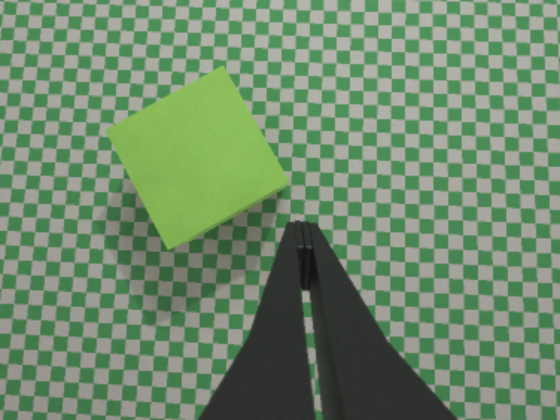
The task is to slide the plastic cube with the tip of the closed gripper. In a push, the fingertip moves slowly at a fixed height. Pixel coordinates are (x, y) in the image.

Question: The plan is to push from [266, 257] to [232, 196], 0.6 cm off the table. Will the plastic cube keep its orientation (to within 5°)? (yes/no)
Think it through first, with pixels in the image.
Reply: In the image, it goes mostly up.
The center of mass is at [205, 162]. Projected to the push's height, it's at [211, 167].
The push's line passes through the center of mass.
Pushing up, through the center of mass, slides it with almost no turn.
Answer: yes
